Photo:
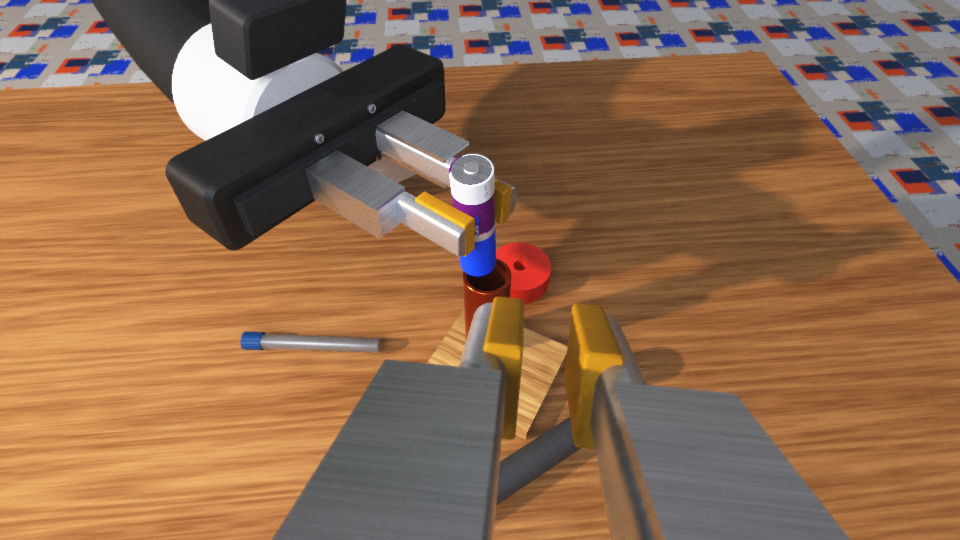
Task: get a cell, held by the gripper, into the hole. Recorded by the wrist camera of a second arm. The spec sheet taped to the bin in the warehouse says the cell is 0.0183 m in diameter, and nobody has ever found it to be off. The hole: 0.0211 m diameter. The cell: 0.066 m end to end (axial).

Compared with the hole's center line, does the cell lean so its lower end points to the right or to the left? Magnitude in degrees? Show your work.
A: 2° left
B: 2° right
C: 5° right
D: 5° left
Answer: Lower end at (478, 261)
50 mm back along its center line: (473, 194)
If it were straight, that would be at (477, 186)
The difference has a component of 4.2 px to the left
At about 2.33 px/mm, that's 4.2 / 2.33 = 1.8 mm
Its upper end leans asin(1.8 / 50) = 2° that way, so its lower end points to the right
Answer: B
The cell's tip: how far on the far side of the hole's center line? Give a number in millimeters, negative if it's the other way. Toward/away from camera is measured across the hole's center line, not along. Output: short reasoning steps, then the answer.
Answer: Lower end at (478, 261), hole at (487, 274)
Gap along the axis ≈ 8.4 mm
Pushed straight in, it lands at (478, 272)
Its miss has a component of 2.4 px further from the camera
Scale that way ≈ 1.51 px/mm
Offset = 2.4 / 1.51 = 1.6 mm
Answer: 1.6
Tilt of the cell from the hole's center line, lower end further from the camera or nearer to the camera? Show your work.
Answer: Lower end at (478, 261)
50 mm back along its center line: (473, 194)
If it were straight, that would be at (477, 186)
The difference has a component of 7.7 px nearer to the camera
At about 1.58 px/mm, that's 7.7 / 1.58 = 4.9 mm
Its upper end leans asin(4.9 / 50) = 6° that way, so its lower end points further from the camera
Answer: Further
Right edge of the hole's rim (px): (507, 274)
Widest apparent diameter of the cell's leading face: 36 px
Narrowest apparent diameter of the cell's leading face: 29 px
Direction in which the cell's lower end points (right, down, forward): [0.04, 0.56, 0.83]
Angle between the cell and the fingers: 93°
